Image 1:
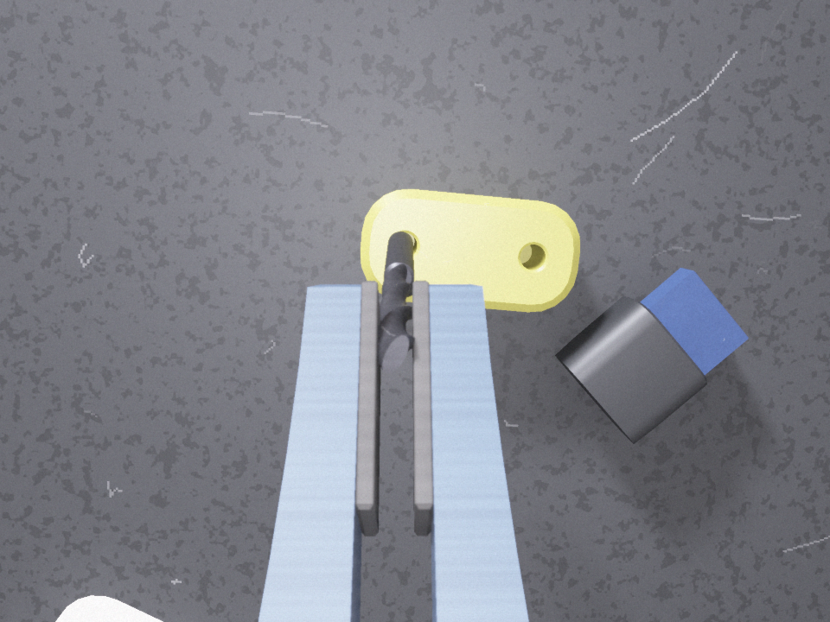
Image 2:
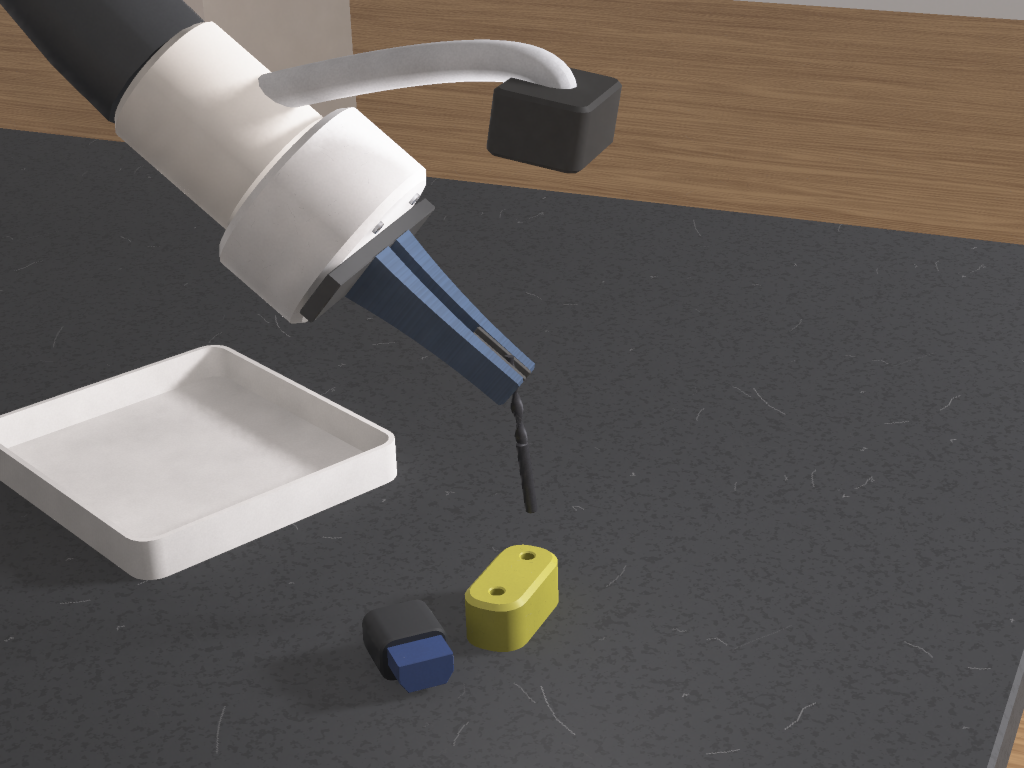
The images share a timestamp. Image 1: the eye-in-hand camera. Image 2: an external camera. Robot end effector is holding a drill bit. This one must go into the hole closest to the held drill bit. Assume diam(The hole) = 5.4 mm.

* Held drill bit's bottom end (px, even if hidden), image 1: (400, 243)
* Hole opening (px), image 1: (404, 245)
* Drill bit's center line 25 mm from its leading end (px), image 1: (399, 273)
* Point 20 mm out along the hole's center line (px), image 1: (407, 253)
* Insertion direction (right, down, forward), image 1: [-0.04, -0.15, 0.99]
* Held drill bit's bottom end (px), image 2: (531, 511)
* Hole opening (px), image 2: (527, 555)
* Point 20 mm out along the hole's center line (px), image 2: (526, 509)
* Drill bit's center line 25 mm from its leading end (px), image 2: (522, 450)
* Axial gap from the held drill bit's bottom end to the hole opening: 18.9 mm
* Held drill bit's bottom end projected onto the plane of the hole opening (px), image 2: (532, 554)
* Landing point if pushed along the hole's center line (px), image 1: (398, 237)

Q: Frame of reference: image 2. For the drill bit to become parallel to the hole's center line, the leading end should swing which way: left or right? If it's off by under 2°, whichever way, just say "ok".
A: Left

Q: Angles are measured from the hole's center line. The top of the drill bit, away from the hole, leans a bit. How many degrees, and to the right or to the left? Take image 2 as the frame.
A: 6° to the left

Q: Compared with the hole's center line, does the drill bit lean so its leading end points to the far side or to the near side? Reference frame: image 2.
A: Near side

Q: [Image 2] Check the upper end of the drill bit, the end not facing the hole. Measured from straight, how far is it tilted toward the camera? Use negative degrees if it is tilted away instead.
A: -4°

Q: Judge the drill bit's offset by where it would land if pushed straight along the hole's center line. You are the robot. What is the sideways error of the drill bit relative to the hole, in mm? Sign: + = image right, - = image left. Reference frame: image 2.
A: +2.1 mm

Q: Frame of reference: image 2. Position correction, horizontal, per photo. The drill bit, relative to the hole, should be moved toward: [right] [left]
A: Left
